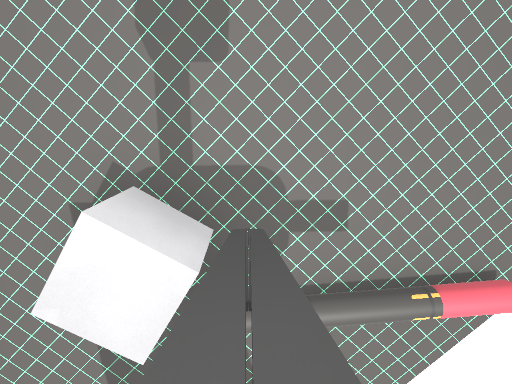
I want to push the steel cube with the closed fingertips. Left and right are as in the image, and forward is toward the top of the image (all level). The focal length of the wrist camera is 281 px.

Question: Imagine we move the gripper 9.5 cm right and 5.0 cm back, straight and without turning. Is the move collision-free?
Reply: Yes.

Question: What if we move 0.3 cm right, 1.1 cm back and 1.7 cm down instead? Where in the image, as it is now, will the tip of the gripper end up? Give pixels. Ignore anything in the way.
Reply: [253, 241]

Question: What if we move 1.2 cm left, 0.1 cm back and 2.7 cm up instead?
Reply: [206, 268]

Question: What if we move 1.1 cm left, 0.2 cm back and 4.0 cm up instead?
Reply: [204, 296]

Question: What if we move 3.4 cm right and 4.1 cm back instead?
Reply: [328, 322]

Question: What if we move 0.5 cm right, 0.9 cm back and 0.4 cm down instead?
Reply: [260, 250]

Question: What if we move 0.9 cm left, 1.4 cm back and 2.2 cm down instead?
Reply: [229, 243]
